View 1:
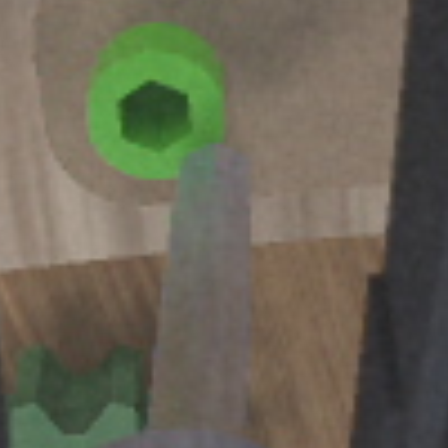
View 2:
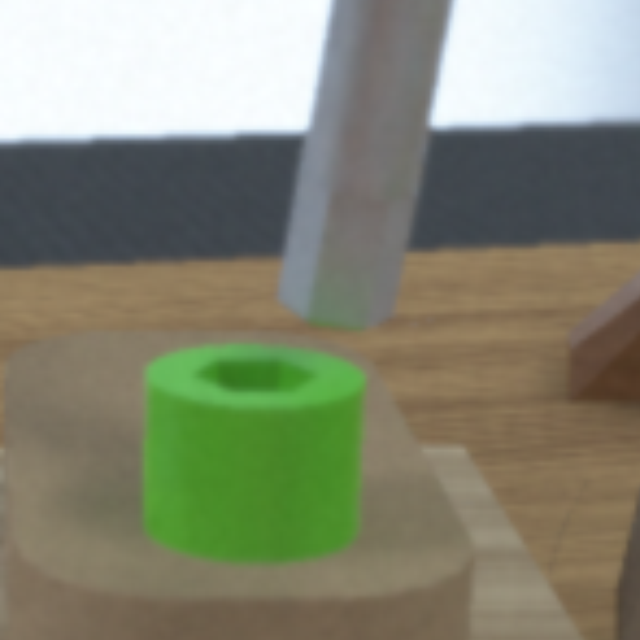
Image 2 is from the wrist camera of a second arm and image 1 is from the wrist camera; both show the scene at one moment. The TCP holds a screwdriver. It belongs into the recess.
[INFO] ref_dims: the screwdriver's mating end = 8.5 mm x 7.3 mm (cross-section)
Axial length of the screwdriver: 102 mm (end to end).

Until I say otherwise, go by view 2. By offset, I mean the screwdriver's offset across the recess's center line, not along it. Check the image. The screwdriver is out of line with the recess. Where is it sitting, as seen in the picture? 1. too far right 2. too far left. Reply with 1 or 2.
1
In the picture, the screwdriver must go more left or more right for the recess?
More left
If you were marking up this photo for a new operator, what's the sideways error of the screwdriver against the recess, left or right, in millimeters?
Right, 5.4 mm
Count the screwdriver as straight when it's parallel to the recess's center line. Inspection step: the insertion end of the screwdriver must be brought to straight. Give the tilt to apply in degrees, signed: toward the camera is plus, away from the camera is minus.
3°
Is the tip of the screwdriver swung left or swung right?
It's swung left.
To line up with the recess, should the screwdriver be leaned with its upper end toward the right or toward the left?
Its upper end should be leaned toward the left.
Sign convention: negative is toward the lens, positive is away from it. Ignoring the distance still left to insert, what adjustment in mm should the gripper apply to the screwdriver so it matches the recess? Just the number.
-6.7
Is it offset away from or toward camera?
Away
